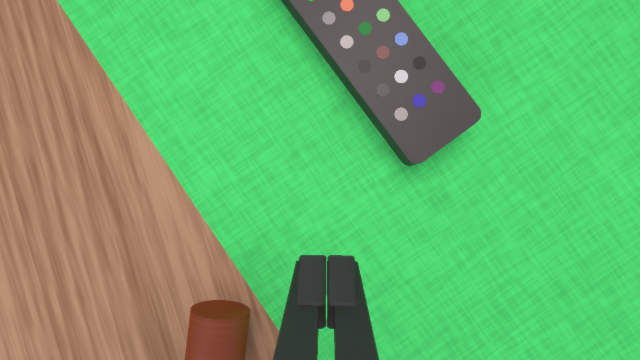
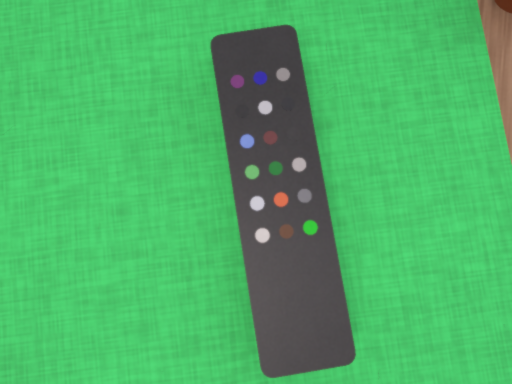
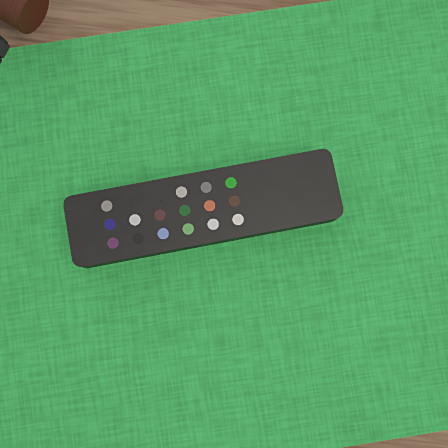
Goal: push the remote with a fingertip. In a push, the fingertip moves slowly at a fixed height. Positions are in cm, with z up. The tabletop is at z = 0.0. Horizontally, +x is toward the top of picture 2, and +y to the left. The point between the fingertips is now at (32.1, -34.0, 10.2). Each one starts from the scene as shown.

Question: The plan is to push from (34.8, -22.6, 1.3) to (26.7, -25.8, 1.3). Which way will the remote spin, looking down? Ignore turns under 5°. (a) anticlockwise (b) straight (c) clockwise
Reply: b

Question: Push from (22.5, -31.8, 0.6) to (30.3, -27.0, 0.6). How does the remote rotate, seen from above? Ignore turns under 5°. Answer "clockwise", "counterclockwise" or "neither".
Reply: counterclockwise

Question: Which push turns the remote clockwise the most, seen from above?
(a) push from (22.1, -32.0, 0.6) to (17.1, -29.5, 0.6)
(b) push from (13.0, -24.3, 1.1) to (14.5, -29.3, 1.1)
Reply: (a)

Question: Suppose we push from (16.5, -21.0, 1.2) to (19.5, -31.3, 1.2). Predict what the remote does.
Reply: It slides, and turns counterclockwise by about 40° (seen from above).

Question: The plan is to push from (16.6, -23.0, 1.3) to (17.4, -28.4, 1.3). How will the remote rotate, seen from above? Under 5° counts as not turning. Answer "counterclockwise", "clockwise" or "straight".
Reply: counterclockwise

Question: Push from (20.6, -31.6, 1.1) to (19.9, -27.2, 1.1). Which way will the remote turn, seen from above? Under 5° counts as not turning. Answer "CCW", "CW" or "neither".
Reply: CW
